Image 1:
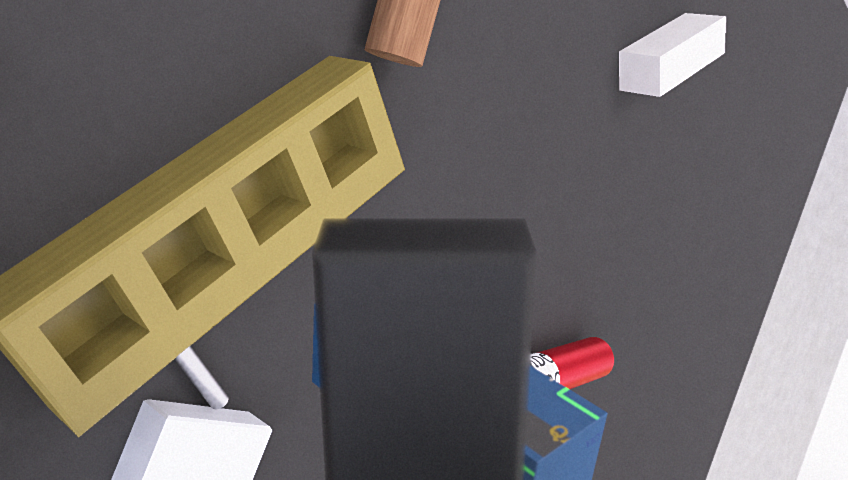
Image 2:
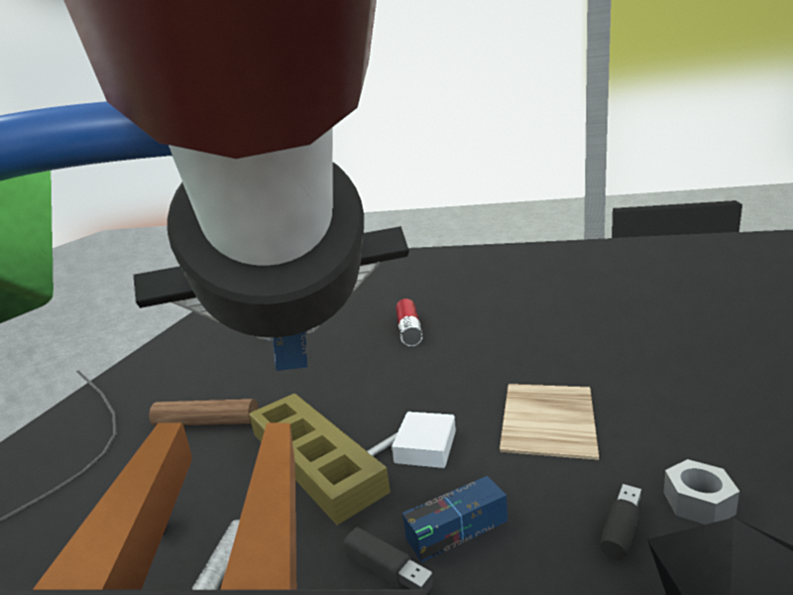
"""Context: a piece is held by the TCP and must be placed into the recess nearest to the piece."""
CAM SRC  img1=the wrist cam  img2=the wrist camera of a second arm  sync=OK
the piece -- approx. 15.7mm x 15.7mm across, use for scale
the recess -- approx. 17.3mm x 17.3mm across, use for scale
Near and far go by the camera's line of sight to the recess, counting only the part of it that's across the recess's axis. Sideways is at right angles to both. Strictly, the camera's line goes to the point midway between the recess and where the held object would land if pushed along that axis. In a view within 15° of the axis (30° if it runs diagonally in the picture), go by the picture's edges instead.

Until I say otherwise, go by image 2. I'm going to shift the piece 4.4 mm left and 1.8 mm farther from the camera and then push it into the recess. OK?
No. That move goes the wrong way. Tilt the piece's back end 7° left, pivoting on its tip. Twist it 21° counterclockwise, as seen from its back end. Shift the piece 4.4 mm right and 1.8 mm farther from the camera. Then slide it straight in.
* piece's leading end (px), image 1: [348, 328]
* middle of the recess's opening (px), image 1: [191, 258]
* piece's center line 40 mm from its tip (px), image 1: [525, 453]
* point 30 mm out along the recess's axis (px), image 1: [269, 300]
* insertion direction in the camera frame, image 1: [-0.72, -0.26, 0.65]
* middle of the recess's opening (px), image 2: [316, 448]
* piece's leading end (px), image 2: [290, 362]
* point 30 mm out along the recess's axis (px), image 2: [307, 402]
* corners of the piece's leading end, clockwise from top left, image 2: [274, 357], [304, 353], [307, 367], [276, 371]
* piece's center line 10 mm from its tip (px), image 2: [289, 344]
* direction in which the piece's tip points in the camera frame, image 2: [0.00, 0.94, 0.35]
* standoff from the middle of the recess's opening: 56.4 mm
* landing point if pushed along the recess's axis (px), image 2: [309, 452]
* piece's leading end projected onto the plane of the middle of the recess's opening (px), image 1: [181, 242]
